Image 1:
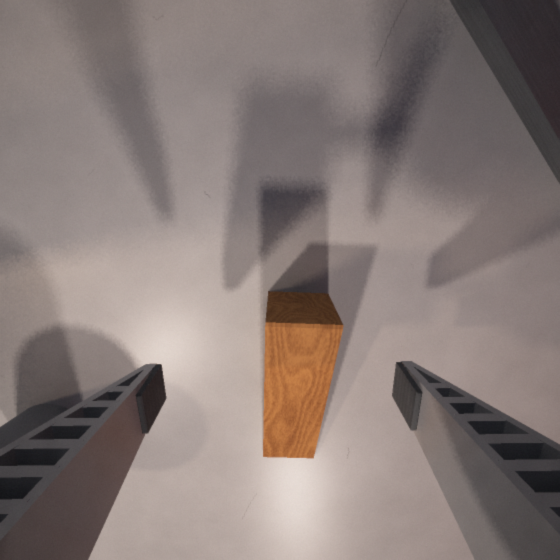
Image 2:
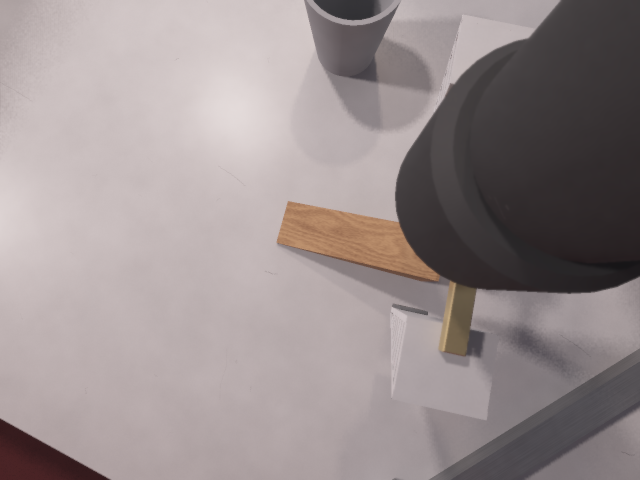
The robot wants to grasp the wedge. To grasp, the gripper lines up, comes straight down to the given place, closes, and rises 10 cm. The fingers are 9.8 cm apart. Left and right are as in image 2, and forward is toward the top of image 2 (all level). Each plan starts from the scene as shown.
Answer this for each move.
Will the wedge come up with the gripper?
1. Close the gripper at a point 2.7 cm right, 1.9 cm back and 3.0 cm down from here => No
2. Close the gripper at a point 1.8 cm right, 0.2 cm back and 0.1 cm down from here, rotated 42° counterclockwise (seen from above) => No
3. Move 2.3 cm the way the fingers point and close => Yes
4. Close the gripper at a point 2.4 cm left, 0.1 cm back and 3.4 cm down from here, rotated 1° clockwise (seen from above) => Yes
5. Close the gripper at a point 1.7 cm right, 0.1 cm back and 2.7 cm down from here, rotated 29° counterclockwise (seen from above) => No
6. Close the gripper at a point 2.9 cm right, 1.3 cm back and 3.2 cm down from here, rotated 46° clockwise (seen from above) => No
